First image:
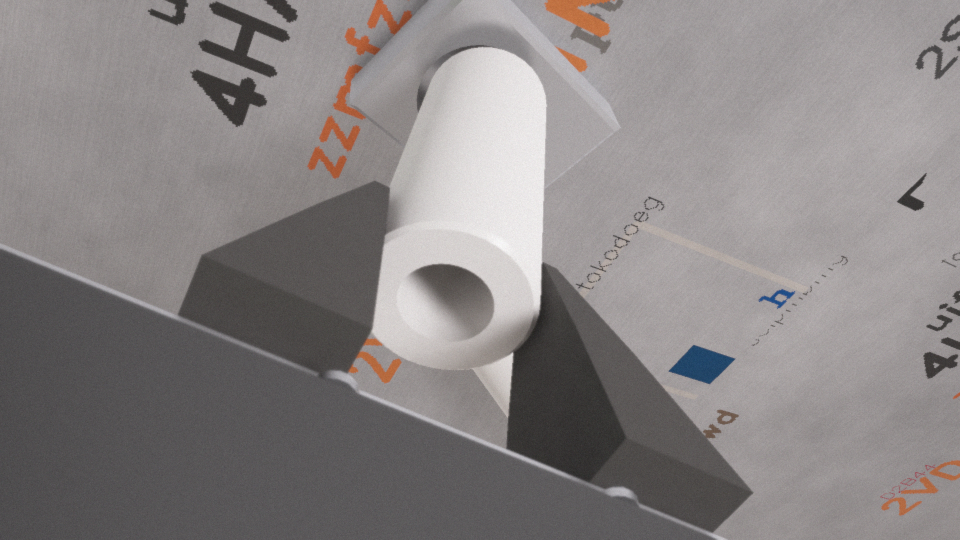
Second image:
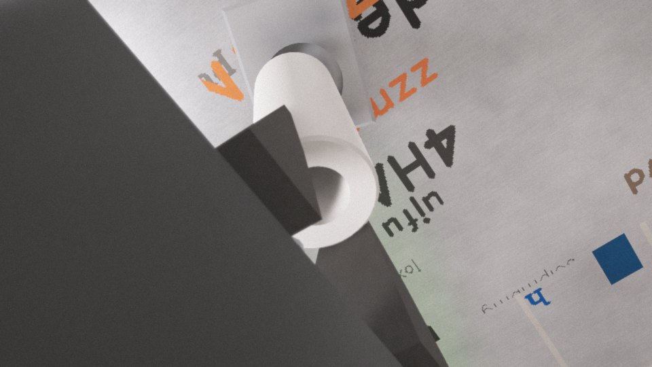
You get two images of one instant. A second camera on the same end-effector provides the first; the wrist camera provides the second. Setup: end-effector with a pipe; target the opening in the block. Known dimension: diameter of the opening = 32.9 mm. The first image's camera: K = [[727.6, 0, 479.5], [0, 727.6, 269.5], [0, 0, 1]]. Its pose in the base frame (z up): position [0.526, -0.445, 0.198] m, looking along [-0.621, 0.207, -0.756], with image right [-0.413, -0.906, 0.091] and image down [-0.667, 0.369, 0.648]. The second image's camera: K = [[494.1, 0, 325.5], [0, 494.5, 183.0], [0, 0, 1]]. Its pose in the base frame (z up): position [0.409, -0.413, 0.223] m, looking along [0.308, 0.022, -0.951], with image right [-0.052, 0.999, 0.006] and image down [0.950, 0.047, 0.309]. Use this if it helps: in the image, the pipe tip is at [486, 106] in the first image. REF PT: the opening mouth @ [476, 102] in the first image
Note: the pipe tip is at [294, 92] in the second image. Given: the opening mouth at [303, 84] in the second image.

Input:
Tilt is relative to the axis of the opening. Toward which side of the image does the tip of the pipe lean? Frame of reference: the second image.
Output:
Left
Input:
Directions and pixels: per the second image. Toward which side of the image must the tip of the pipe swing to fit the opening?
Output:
Right
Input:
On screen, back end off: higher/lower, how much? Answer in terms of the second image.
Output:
Lower, 10°
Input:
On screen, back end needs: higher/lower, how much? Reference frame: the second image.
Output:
Higher, 10°
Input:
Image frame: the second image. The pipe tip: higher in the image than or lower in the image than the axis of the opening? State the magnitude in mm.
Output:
lower, 2.2 mm
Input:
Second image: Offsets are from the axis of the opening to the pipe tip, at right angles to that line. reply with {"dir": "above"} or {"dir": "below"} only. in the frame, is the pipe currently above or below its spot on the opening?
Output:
{"dir": "below"}
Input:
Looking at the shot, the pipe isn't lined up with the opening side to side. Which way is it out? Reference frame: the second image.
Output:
Left
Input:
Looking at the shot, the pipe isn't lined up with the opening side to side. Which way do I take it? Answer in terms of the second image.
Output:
Right
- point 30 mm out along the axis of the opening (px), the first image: [487, 160]
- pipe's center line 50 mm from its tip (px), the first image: [466, 200]
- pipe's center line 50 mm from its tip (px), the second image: [304, 141]
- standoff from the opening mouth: 9.3 mm
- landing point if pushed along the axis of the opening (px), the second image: [295, 89]
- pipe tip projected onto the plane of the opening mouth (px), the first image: [482, 90]
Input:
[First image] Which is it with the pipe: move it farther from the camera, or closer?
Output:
Move it farther from the camera, 3.1 mm.
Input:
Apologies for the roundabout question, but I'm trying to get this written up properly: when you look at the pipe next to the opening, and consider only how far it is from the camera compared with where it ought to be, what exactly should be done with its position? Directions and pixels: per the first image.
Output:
Move it farther from the camera
